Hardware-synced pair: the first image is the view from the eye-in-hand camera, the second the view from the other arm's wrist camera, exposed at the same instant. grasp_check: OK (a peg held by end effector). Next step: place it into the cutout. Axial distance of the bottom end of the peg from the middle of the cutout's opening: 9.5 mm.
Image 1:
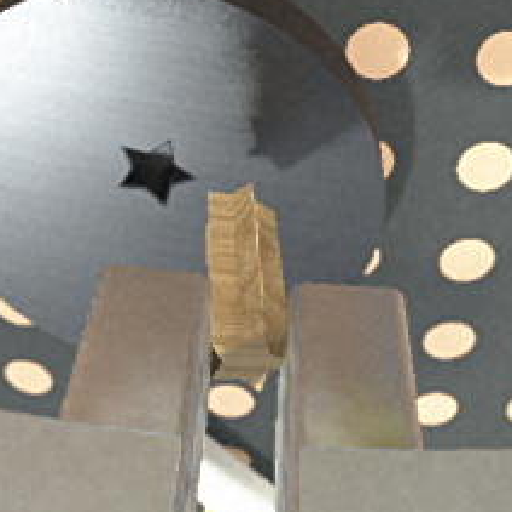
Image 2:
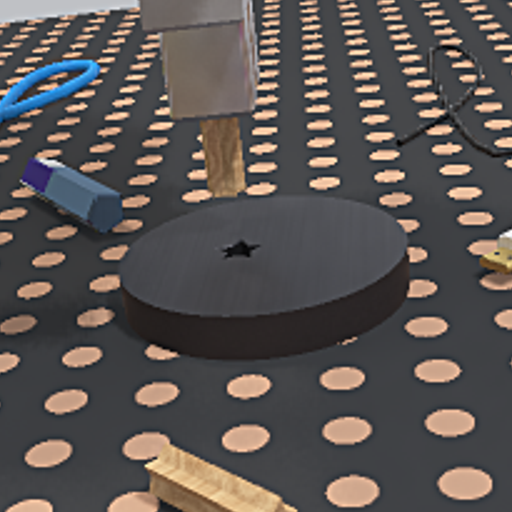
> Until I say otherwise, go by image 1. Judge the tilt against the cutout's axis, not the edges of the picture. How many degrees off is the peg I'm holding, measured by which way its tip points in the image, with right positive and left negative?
-6°

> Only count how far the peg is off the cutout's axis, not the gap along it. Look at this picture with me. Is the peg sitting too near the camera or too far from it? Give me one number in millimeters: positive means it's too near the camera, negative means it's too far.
+3.7 mm

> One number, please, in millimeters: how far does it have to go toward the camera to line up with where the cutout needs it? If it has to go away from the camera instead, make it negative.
-3.7 mm
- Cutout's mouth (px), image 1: (154, 172)
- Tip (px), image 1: (237, 210)
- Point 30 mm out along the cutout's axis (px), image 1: (115, 326)
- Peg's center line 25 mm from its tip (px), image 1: (247, 355)
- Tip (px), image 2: (226, 192)
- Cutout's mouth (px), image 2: (238, 249)
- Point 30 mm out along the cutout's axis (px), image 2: (222, 122)
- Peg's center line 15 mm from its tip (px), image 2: (219, 129)
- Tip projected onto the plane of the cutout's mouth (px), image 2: (231, 230)
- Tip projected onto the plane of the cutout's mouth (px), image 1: (242, 167)

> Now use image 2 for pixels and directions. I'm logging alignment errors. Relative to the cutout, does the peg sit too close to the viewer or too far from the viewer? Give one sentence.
It sits too far from the viewer.

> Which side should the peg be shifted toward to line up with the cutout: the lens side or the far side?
the lens side

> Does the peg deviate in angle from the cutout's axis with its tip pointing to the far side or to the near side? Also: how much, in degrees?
Near side, 6 deg

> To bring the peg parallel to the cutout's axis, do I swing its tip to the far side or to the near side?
Far side
